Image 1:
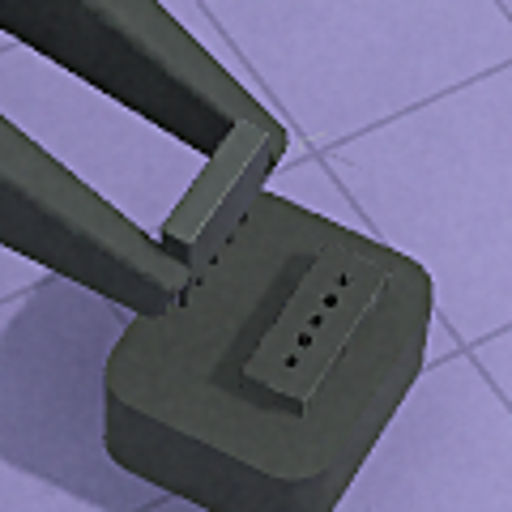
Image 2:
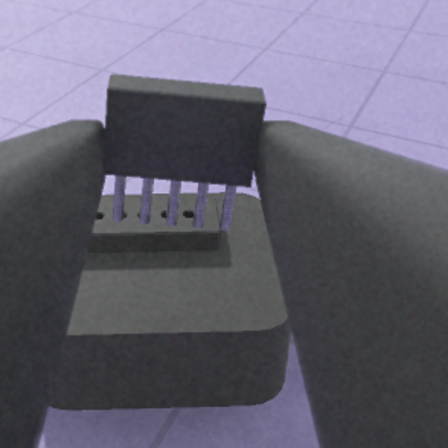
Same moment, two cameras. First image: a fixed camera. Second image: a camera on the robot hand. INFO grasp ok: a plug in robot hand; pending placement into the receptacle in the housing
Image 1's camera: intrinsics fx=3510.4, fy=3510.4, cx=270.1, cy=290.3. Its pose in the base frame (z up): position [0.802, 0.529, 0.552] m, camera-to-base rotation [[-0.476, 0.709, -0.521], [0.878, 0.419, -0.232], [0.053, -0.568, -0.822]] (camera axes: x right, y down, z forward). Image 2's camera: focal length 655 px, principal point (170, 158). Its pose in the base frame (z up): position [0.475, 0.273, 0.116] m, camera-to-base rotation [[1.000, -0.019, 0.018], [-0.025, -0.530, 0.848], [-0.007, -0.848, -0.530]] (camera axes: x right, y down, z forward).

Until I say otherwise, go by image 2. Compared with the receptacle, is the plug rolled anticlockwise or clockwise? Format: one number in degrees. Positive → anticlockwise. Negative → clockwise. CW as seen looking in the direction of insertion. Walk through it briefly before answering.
Across its bottom, its midline runs from (112, 218) to (229, 228)
Matched to the receptacle, that would run from (112, 219) to (229, 226)
So it's rolled about 2° clockwise
Answer: -2
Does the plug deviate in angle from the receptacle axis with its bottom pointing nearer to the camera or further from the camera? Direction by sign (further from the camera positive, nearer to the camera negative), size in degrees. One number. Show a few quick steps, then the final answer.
If it were straight, the plug would be seen about 52° from end-on
It's seen about 54° from end-on
Its rear end leans 54 - 52 = 2° further from the camera, so its bottom points nearer to the camera
Answer: -2
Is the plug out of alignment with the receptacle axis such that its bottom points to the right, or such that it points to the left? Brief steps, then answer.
Bottom at (171, 223)
20 mm back along its center line: (182, 130)
If it were straight, that would be at (170, 131)
The difference has a component of 11.6 px to the right
At about 5.74 px/mm, that's 11.6 / 5.74 = 2.0 mm
Its rear end leans asin(2.0 / 20) = 6° that way, so its bottom points to the left
Answer: left
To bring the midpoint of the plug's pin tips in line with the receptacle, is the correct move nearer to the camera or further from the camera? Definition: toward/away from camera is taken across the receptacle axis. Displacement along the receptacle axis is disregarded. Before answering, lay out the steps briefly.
Image 2: bottom at (171, 223), receptacle at (143, 214)
Image 1: bottom at (212, 260), receptacle at (316, 319)
Let g be the gap along the axis, d the offset away from image 2's camera, and s the offset to the right in image 2
s ≈ 5.6 mm
In image 2 it looks -1.8 mm out along the axis: 0.8 g + 0.6 d - 0.01 s = -1.8
In image 1 it looks -19.6 mm across the axis (right is positive): 0.93 d - 0.38 s = -19.6
Solving: g = 11.9 mm, d = -18.8 mm
Answer: further
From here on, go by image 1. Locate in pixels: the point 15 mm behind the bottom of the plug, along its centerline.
(213, 218)
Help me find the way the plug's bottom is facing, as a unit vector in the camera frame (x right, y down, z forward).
[-0.03, 0.48, 0.88]
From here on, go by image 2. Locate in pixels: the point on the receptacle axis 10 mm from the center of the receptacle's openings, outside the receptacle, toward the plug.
(142, 177)
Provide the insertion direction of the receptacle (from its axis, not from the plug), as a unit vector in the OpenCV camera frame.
[0.01, 0.85, 0.53]
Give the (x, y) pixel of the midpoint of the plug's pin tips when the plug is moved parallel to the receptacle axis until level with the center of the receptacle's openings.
(171, 271)
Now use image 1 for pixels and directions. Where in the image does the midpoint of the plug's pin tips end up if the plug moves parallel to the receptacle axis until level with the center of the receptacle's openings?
(209, 298)
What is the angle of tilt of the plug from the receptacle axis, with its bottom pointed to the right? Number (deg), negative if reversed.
1
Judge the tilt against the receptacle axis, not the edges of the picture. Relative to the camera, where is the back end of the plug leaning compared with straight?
Toward the camera
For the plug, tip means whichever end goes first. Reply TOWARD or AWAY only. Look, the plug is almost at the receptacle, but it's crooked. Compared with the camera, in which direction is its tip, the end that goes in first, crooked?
AWAY
